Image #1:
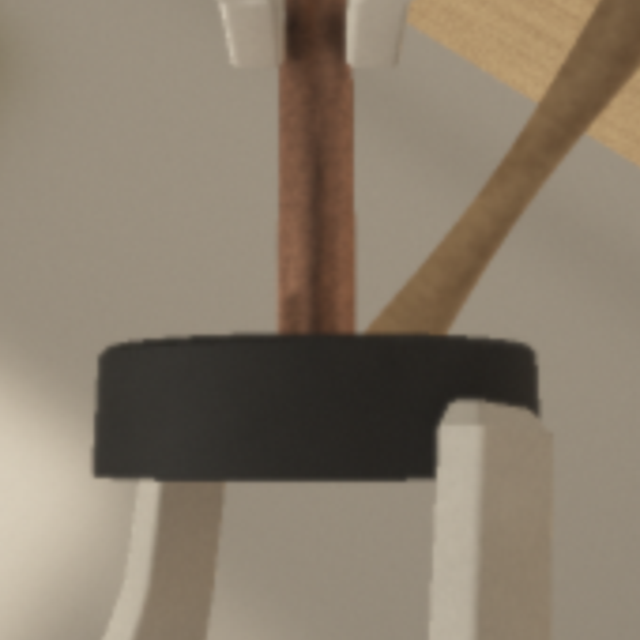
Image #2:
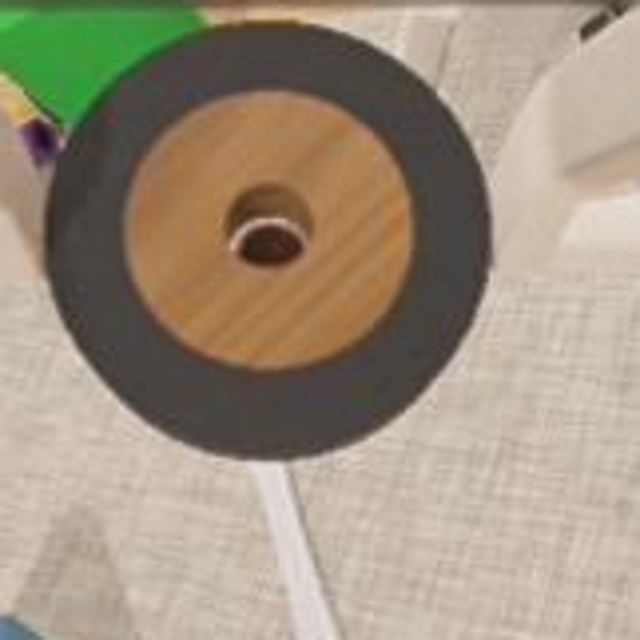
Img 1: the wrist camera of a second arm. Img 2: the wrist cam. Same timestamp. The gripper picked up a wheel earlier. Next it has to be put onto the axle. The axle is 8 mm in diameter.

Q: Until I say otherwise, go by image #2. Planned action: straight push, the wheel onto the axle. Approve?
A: Yes. It's lined up and straight, so push it straight on.
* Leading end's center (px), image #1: (318, 349)
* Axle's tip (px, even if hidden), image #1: (316, 346)
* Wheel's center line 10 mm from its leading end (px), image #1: (318, 454)
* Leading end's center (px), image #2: (269, 257)
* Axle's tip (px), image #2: (270, 255)
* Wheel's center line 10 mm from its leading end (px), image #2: (269, 230)
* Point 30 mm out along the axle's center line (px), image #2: (268, 162)
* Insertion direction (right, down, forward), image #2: [-0.03, 0.23, 0.97]
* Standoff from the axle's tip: 0.03 cm
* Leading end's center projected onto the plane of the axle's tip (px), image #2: (269, 257)
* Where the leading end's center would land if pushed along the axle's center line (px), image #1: (318, 347)
